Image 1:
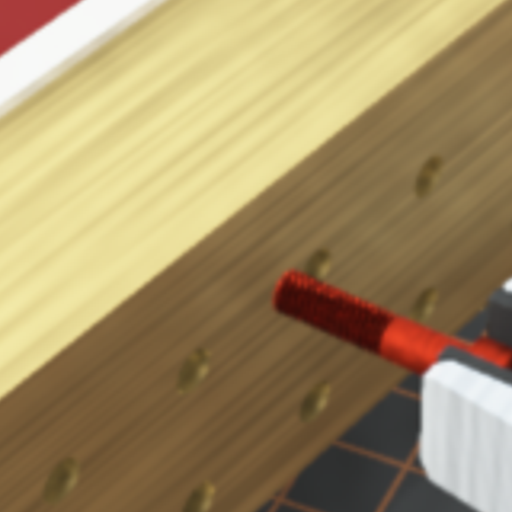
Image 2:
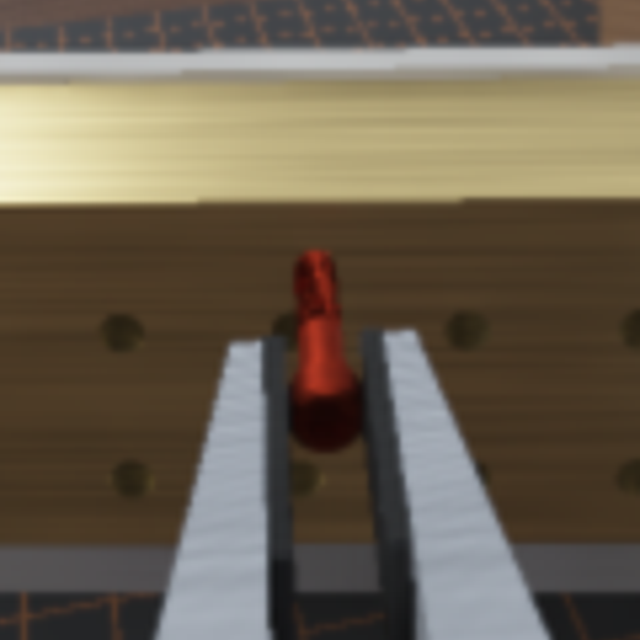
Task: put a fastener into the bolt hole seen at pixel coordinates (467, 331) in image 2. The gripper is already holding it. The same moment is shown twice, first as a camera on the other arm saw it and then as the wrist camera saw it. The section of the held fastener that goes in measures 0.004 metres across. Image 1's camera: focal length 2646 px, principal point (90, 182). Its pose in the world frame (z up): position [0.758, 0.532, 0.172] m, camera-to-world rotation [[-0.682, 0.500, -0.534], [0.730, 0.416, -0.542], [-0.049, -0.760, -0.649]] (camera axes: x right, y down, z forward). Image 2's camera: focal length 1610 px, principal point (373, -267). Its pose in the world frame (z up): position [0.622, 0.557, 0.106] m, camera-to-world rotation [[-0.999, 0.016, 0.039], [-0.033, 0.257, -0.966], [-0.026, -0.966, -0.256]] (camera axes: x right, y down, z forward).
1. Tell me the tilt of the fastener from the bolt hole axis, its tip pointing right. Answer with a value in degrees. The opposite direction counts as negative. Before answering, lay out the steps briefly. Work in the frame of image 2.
Tip at (314, 268)
20 mm back along its center line: (326, 410)
If it were straight, that would be at (299, 413)
The difference has a component of 26.4 px right
At about 12.57 px/mm, that's 26.4 / 12.57 = 2.1 mm
Its rear end leans asin(2.1 / 20) = 6° that way, so its tip points left
Answer: -6

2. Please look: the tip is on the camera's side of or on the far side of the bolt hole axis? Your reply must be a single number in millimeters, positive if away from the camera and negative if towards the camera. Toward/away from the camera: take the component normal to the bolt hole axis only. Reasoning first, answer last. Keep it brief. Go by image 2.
Image 2: tip at (314, 268), bolt hole at (467, 331)
Image 1: tip at (284, 289), bolt hole at (315, 270)
Let g be the gap along the axis, d the offset away from image 2's camera, and s the offset to the right in image 2
s ≈ -14.6 mm
In image 2 it looks -5.9 mm out along the axis: 0.58 g + 0.81 d + 0.06 s = -5.9
In image 1 it looks -1.5 mm out along the axis: 0.89 g + 0.34 d + 0.31 s = -1.5
Solving: g = 7.9 mm, d = -11.9 mm
Answer: -11.9

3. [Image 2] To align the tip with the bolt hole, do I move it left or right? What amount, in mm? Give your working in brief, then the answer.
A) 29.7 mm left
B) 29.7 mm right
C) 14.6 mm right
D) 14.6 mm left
Tip at (314, 268), bolt hole at (467, 331)
Gap along the axis ≈ 7.9 mm
Pushed straight in, it lands at (319, 220)
Its miss has a component of 149.9 px left
Scale that way ≈ 10.3 px/mm
Offset = 149.9 / 10.3 = 14.6 mm
Answer: C
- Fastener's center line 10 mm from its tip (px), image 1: (386, 334)
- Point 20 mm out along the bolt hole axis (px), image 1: (495, 368)
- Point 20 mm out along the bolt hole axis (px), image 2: (474, 474)
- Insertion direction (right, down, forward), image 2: [0.02, -0.26, 0.97]
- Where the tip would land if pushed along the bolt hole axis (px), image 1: (212, 249)
